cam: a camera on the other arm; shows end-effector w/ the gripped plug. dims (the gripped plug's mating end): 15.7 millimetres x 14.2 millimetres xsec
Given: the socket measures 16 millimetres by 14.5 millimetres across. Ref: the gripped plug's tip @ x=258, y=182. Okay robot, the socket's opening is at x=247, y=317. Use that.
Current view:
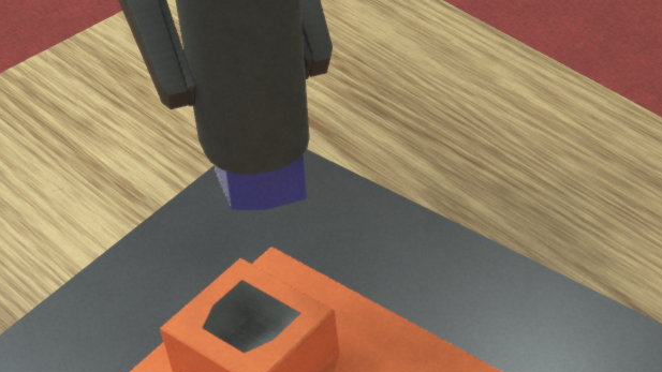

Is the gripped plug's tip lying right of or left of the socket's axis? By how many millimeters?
7.0 mm right
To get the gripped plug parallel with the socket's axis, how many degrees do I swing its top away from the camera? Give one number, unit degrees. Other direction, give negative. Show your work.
If it were straight, the gripped plug would be seen about 48° from end-on
It's seen about 46° from end-on
Its top leans 48 - 46 = 2° closer to the camera, so its lower end points farther from the camera
Answer: 2
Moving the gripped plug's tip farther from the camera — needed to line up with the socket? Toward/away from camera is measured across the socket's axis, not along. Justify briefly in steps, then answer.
Lower end at x=258, y=182, socket at x=247, y=317
Gap along the axis ≈ 20.6 mm
Pushed straight in, it lands at x=271, y=255
Its miss has a component of 57.2 px farther from the camera
Scale that way ≈ 3.56 px/mm
Offset = 57.2 / 3.56 = 16.1 mm
Answer: No
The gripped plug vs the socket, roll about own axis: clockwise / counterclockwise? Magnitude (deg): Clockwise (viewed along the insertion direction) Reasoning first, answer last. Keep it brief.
Across its lower end, its midline runs from x=223, y=191 to x=293, y=173
Matched to the socket, that would run from x=234, y=203 to x=282, y=162
So it's rolled about 31° clockwise
Answer: 31° clockwise
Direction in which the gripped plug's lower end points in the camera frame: [-0.04, 0.64, 0.77]
